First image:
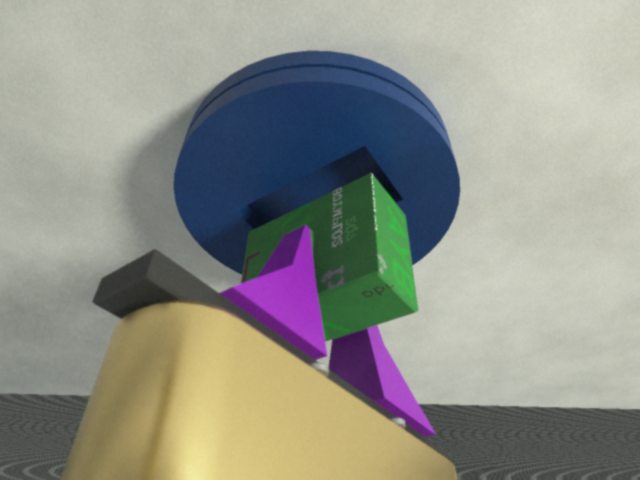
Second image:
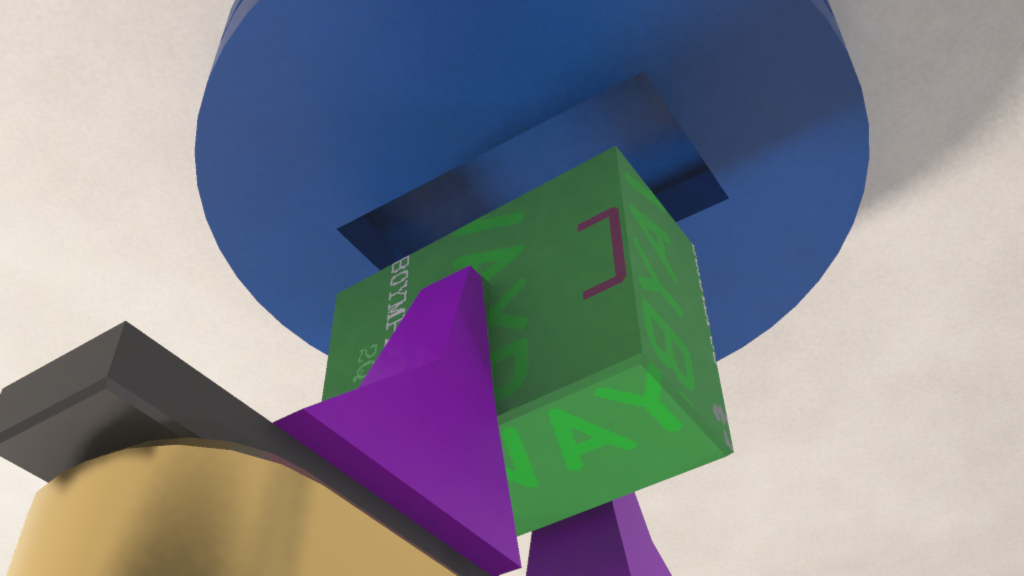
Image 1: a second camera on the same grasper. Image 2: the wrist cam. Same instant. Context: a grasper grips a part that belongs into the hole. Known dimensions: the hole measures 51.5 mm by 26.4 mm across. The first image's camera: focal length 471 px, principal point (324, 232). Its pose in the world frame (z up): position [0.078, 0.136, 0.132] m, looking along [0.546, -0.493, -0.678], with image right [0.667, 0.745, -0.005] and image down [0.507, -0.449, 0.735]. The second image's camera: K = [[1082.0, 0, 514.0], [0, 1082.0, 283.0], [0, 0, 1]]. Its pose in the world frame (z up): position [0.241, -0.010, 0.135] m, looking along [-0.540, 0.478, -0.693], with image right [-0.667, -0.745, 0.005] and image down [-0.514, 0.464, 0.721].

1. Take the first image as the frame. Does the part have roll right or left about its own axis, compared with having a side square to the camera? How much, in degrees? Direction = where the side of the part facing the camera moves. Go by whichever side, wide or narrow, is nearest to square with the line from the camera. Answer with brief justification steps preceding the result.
Across its leading end, its midline runs from (271, 246) to (386, 194)
Square to the camera, that would run from (255, 221) to (395, 223)
So it's rolled about 35° left
Answer: 35° left
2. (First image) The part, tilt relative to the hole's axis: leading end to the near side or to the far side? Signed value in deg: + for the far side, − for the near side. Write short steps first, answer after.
Leading end at (325, 222)
30 mm back along its center line: (324, 300)
If it were straight, that would be at (325, 299)
The difference has a component of 1.3 px to the far side
At about 2.04 px/mm, that's 1.3 / 2.04 = 0.6 mm
Its rear end leans asin(0.6 / 30) = 1° that way, so its leading end points to the near side
Answer: -1
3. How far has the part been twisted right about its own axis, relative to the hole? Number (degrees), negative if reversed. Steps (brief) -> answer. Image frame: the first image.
Across its leading end, its midline runs from (271, 246) to (386, 194)
Matched to the hole, that would run from (270, 245) to (387, 195)
So it's rolled about 2° left
Answer: -2
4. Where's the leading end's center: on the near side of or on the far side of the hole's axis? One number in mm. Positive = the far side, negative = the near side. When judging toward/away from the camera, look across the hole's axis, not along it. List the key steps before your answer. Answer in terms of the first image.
The first image: leading end at (325, 222), hole at (317, 205)
The second image: leading end at (512, 266), hole at (530, 213)
Let g be the gap along the axis, d the offset away from the first image's camera, and s the offset to the right in the first image
s ≈ 2.6 mm
In the first image it looks 5.4 mm out along the axis: 0.7 g + 0.72 d - 0.01 s = 5.4
In the second image it looks 7.4 mm out along the axis: 0.68 g - 0.74 d - 0.03 s = 7.4
Solving: g = 9.3 mm, d = -1.5 mm
Answer: -1.5
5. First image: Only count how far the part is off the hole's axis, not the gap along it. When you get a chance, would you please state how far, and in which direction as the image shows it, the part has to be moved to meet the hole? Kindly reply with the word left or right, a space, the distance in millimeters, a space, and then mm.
left 2.6 mm
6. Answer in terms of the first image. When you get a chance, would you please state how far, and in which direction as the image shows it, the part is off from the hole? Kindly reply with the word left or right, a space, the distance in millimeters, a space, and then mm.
right 2.6 mm
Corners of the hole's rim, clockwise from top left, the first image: (234, 211), (364, 145), (403, 199), (280, 253)
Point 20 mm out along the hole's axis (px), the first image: (316, 250)
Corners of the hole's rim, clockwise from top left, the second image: (336, 229), (643, 71), (729, 198), (440, 327)
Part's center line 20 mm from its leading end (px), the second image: (514, 375)
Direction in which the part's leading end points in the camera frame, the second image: [-0.01, -0.71, 0.71]
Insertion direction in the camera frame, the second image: [0.00, -0.72, 0.69]
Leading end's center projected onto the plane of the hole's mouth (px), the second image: (512, 221)
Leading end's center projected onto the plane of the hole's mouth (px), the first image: (325, 202)
